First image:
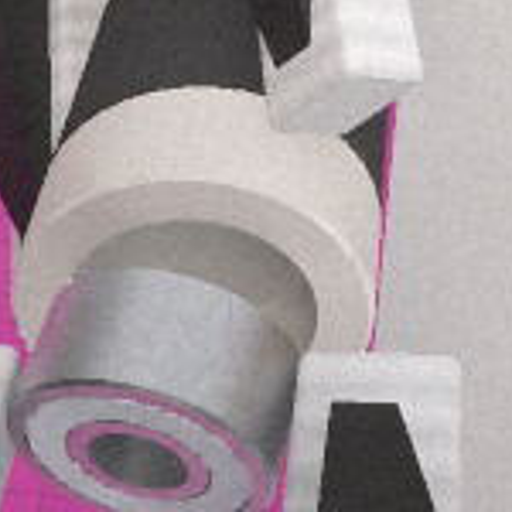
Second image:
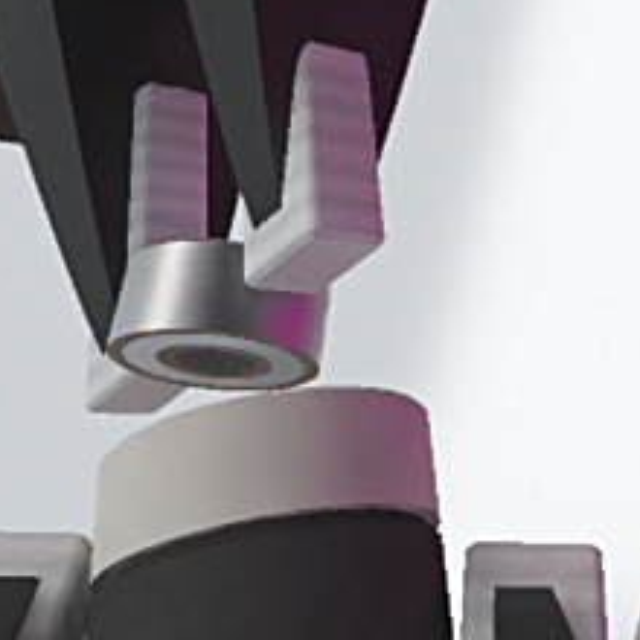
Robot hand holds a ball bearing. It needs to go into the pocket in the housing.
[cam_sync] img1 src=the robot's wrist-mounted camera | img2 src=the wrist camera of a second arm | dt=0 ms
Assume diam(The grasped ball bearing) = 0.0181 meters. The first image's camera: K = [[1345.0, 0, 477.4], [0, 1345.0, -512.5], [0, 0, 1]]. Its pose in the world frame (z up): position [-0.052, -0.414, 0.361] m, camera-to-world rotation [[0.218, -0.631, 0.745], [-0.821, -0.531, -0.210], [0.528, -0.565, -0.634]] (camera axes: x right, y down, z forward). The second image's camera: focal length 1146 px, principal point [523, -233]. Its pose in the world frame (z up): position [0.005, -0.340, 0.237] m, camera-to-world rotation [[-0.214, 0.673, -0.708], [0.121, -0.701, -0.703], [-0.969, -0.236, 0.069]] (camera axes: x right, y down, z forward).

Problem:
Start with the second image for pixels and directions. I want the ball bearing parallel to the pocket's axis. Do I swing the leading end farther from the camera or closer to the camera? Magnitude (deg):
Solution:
closer, 3°
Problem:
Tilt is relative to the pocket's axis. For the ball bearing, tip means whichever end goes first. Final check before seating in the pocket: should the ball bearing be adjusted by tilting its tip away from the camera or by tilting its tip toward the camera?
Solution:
It should be adjusted by tilting its tip 3° toward the camera.
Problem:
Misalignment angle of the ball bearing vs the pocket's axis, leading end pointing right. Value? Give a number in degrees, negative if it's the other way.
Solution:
-12
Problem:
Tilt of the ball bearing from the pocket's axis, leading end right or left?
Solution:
left
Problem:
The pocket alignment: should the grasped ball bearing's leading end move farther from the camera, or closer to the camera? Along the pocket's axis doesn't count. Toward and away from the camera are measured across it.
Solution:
farther
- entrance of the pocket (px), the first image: [192, 312]
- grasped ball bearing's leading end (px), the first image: [176, 346]
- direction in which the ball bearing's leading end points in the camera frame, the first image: [0.15, -0.49, 0.86]
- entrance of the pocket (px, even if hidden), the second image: [268, 441]
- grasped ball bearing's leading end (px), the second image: [214, 362]
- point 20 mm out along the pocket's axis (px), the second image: [261, 211]
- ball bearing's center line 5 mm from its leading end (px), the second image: [226, 301]
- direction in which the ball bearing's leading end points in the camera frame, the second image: [-0.04, 0.73, -0.68]
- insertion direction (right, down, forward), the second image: [0.19, 0.71, -0.68]
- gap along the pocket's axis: 6.2 mm
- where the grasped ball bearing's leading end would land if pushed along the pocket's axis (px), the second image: [214, 442]
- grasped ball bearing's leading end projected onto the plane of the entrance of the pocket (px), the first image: [193, 265]
